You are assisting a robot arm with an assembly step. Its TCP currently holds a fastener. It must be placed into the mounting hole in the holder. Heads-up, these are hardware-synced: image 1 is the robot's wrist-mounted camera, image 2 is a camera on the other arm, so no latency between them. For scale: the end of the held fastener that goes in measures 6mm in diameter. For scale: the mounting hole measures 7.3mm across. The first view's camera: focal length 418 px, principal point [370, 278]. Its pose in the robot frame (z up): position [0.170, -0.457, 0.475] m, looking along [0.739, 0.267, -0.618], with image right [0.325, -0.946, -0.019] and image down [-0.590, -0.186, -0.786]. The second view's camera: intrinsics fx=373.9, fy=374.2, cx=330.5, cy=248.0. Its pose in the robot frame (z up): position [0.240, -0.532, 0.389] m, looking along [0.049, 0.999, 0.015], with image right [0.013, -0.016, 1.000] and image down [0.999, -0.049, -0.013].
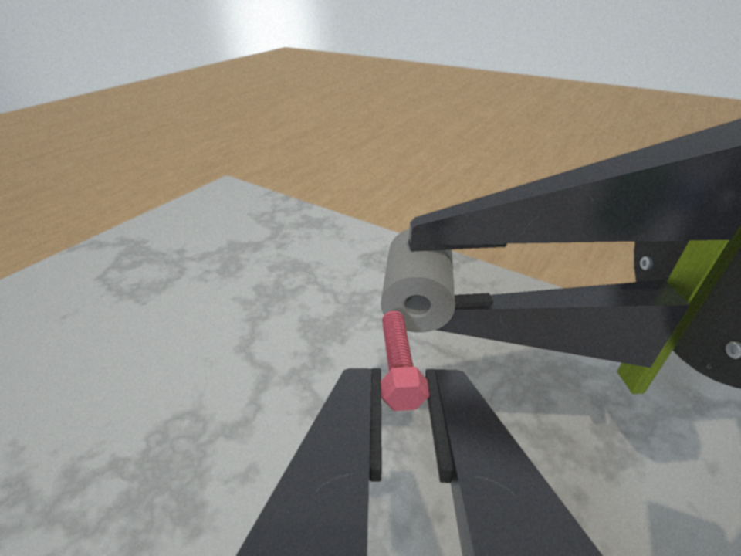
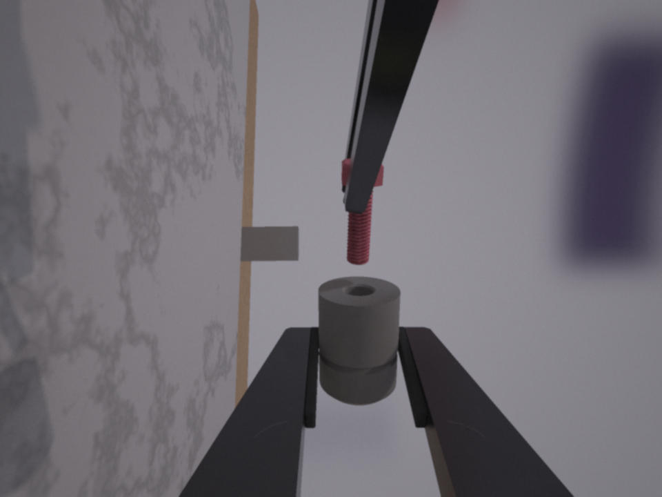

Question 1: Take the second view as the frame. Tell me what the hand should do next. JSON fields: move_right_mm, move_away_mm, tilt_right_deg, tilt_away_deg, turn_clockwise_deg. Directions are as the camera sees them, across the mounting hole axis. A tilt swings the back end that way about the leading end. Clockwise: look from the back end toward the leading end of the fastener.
{"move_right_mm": 0.5, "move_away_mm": -6.3, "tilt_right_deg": -2, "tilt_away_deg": 11, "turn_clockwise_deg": 0}

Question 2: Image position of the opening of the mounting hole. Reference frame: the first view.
[417, 306]

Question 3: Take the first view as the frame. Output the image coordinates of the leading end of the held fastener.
[392, 318]

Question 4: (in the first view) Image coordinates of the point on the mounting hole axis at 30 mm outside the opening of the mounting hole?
[412, 397]

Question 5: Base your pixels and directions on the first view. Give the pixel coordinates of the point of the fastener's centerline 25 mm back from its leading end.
[405, 396]

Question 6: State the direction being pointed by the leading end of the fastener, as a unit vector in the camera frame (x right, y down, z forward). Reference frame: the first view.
[-0.07, -0.60, 0.79]

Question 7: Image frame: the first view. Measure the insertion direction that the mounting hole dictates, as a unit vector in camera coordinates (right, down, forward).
[0.12, -0.61, 0.78]

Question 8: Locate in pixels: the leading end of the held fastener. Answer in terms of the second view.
[357, 260]

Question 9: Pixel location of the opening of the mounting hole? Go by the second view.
[359, 289]

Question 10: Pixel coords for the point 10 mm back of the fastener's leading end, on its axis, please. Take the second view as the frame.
[359, 224]

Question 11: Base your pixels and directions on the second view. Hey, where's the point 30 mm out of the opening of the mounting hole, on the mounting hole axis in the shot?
[361, 165]

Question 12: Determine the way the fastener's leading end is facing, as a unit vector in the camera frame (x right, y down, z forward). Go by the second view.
[-0.01, 0.90, 0.44]

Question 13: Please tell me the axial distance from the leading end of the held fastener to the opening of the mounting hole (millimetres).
5.8 mm

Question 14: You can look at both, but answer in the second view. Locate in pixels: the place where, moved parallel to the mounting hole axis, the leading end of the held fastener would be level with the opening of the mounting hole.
[357, 281]

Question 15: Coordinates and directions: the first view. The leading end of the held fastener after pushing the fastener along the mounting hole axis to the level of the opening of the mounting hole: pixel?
[394, 304]
